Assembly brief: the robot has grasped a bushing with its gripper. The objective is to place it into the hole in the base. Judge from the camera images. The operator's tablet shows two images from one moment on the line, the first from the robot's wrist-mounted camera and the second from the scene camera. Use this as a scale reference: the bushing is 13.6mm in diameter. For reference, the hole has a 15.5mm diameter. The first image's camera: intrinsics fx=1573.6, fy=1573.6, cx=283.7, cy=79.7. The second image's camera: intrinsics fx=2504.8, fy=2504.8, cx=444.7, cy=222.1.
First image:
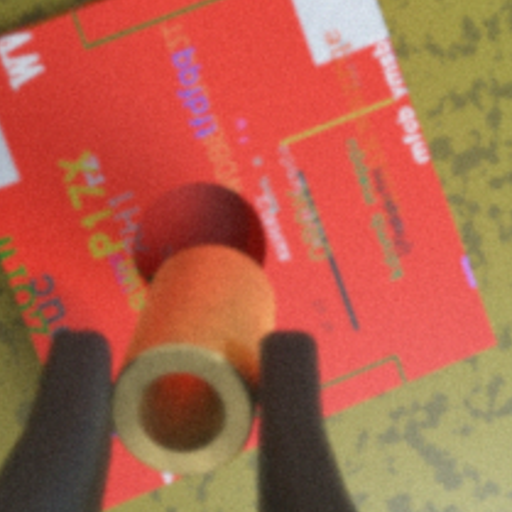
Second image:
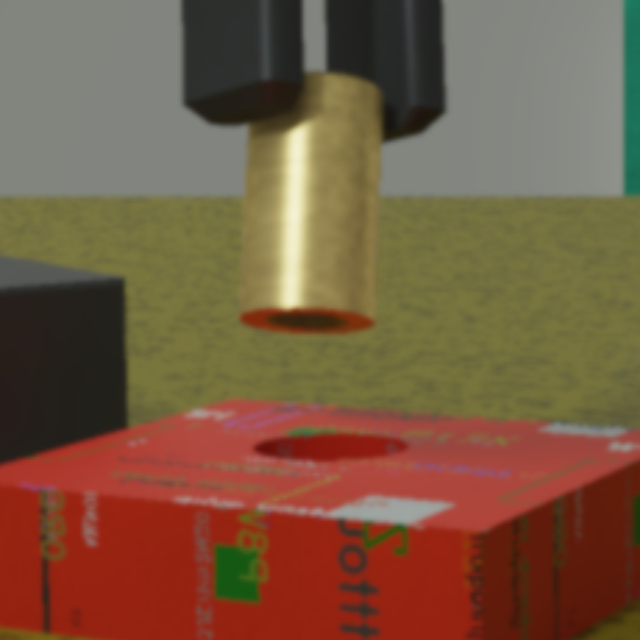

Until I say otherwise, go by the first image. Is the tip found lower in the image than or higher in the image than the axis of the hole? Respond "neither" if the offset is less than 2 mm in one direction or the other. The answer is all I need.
Lower

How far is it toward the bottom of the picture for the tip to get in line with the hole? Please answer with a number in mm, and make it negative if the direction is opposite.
-3.9

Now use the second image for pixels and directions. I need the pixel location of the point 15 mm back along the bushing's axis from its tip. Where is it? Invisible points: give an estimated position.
[313, 174]

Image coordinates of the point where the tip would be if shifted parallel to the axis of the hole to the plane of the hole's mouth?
[308, 441]

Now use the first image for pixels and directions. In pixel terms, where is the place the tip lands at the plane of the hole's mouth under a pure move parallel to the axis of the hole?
[196, 282]

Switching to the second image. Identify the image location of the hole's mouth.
[331, 446]

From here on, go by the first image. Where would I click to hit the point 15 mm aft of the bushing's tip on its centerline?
[193, 368]

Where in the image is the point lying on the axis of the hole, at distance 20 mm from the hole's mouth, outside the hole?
[226, 283]

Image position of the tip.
[211, 304]

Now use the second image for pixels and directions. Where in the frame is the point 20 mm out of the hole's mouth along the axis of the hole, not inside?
[328, 244]

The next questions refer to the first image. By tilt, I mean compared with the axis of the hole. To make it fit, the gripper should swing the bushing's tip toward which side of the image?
Left

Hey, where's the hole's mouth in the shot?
[200, 249]

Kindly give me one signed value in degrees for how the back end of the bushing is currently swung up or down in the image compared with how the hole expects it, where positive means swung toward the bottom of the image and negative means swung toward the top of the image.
+12°

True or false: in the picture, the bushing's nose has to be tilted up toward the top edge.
False

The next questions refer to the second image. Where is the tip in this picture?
[307, 321]
